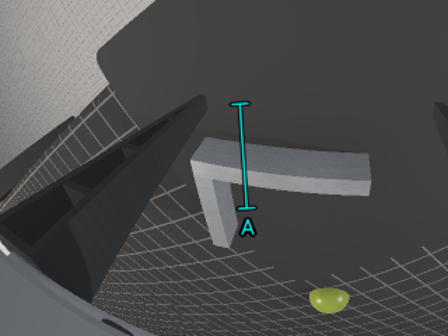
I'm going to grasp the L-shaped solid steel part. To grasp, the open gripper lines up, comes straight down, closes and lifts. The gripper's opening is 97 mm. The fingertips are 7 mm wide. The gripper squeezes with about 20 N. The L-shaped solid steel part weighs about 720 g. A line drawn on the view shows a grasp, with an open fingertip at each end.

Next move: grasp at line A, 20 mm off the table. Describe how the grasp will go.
It's held firmly, and lifts cleanly.
